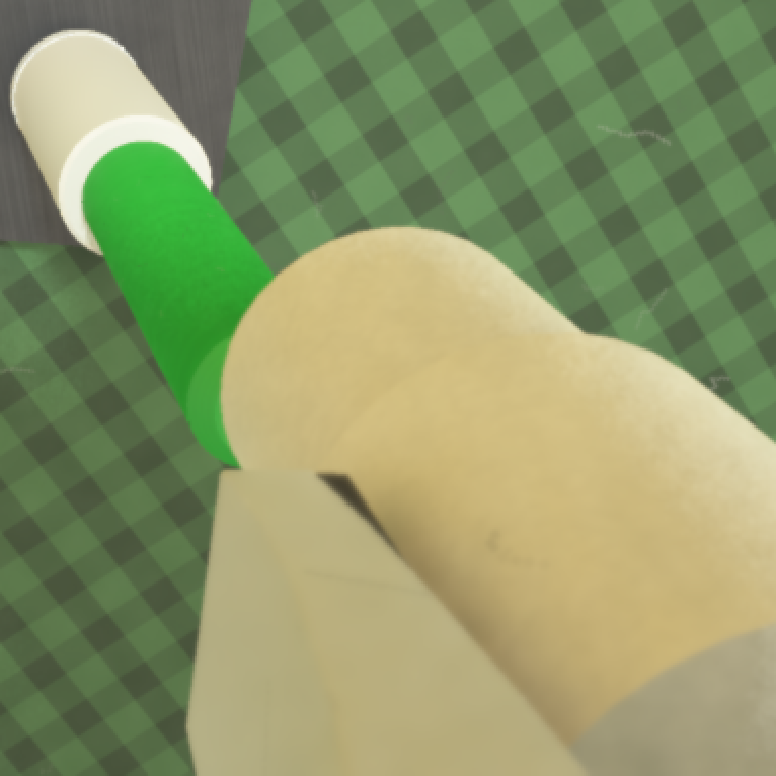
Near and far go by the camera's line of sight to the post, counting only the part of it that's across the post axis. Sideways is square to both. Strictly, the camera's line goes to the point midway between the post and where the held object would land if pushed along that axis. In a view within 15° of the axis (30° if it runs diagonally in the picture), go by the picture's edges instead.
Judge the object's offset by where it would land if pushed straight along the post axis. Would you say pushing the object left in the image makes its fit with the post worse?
No
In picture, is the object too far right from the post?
Yes
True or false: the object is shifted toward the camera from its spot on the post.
True
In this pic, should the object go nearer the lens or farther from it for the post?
Farther
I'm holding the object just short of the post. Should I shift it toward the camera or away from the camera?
I should shift it away from the camera.
